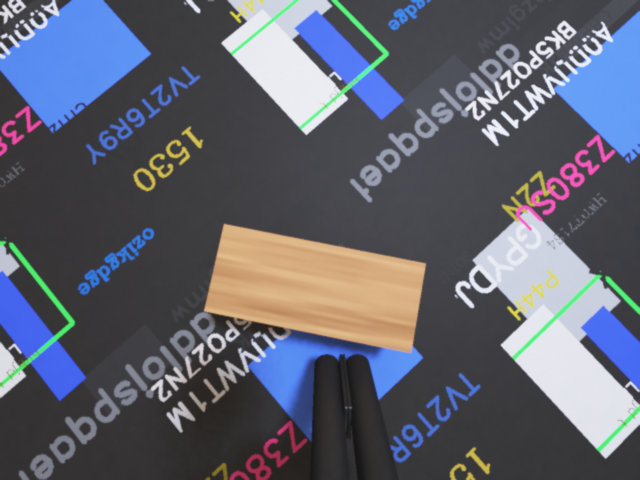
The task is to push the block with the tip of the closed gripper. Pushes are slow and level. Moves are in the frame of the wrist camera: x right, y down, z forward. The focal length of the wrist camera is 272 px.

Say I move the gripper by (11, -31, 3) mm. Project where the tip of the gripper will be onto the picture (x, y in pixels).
(362, 304)

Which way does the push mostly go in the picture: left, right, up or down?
up

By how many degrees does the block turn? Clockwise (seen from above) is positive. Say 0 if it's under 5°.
-23

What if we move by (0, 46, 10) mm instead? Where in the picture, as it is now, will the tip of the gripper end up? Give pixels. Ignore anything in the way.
(340, 441)

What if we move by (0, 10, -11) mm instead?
(343, 398)

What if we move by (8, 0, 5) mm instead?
(356, 361)

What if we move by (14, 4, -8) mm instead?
(371, 383)
